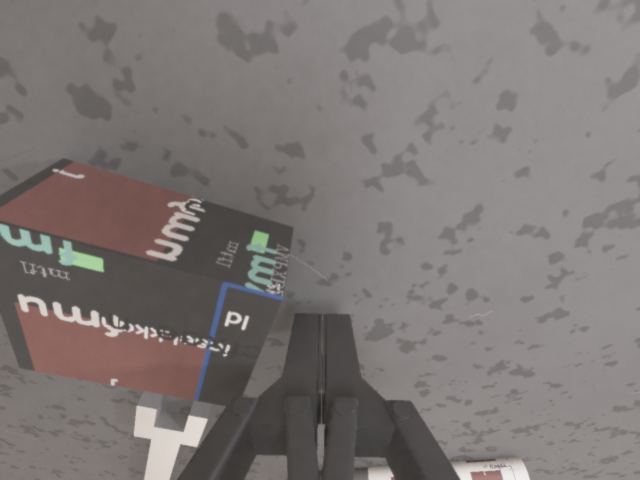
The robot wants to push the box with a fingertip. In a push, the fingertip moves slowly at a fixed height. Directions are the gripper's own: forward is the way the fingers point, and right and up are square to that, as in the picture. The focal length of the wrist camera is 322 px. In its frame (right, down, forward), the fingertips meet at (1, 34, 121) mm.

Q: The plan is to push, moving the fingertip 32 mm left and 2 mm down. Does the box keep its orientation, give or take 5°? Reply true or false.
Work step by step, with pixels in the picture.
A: The push goes from (322, 331) to (236, 332).
In the picture, it goes mostly left.
The center of mass is at (159, 296). Projected to the push's height, it's at (163, 289).
The push's line passes below the center of mass.
Pushing left, below the center of mass, turns it clockwise.
Answer: false
